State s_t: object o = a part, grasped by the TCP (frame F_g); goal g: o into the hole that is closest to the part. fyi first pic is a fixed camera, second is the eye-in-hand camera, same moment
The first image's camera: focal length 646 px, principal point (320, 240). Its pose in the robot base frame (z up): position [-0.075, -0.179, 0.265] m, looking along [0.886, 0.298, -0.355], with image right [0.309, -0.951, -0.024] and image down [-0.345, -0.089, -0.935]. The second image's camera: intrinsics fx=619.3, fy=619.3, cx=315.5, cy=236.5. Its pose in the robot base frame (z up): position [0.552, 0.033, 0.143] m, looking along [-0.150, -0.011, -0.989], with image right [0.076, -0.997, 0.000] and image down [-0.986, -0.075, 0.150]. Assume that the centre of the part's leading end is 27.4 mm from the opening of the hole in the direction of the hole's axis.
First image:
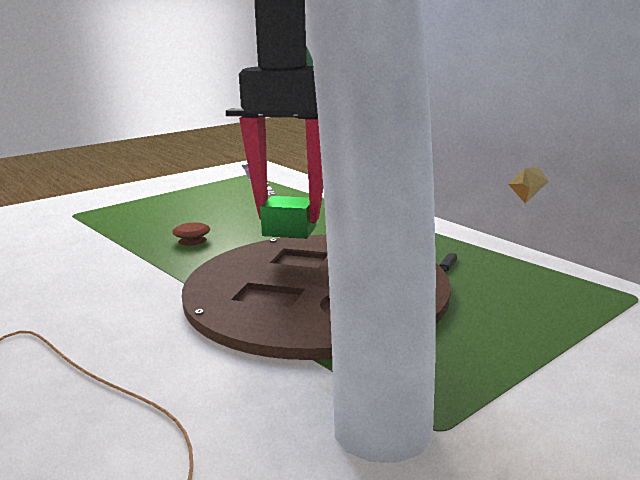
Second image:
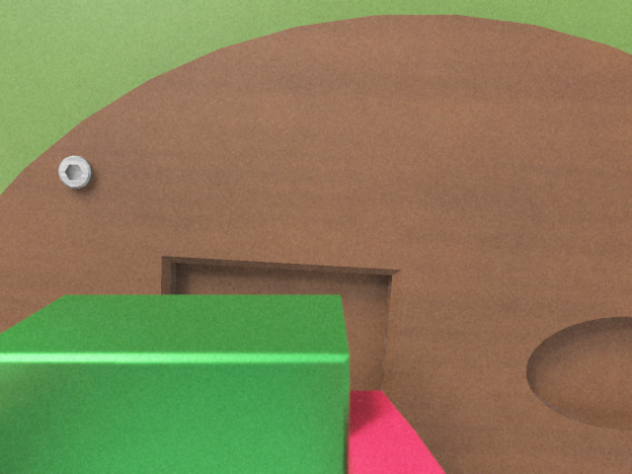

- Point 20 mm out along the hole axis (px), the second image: (270, 389)
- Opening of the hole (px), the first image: (300, 257)

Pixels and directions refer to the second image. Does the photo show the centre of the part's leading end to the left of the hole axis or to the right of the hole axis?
Left

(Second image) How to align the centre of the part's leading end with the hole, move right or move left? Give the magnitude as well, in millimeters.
11.1 mm right
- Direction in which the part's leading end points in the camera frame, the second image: [0.00, -0.15, 0.99]

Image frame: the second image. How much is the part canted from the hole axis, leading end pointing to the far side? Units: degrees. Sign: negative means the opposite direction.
0

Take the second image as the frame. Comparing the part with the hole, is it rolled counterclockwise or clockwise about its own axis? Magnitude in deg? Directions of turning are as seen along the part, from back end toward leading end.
3° counterclockwise

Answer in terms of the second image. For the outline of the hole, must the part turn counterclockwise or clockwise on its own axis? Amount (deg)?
3° clockwise
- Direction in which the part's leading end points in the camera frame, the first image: [0.03, 0.93, 0.36]
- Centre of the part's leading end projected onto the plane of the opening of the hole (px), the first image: (290, 256)
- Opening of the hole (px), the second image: (277, 354)
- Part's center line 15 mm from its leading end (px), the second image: (189, 433)
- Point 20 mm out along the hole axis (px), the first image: (299, 239)
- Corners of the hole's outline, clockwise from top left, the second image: (169, 264), (393, 277), (380, 440), (165, 428)
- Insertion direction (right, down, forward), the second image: [0.00, -0.15, 0.99]
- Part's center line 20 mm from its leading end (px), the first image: (288, 213)
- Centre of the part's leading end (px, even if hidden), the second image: (206, 394)
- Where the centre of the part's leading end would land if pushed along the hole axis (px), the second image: (227, 344)
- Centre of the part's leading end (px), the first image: (289, 231)
